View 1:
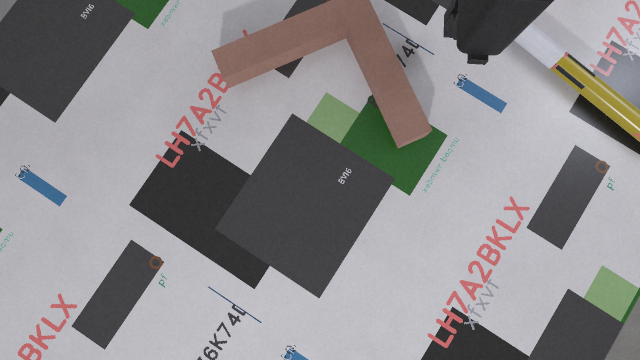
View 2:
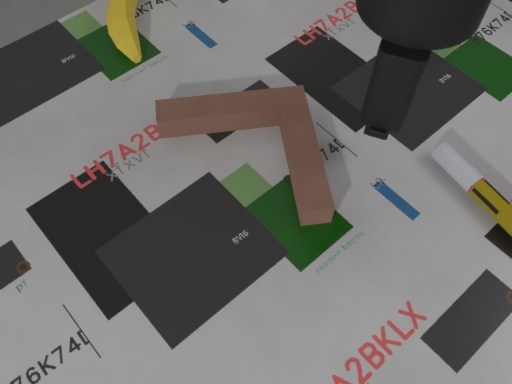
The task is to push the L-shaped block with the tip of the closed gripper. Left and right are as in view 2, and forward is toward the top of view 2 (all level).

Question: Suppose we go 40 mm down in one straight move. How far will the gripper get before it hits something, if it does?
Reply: About 28 mm
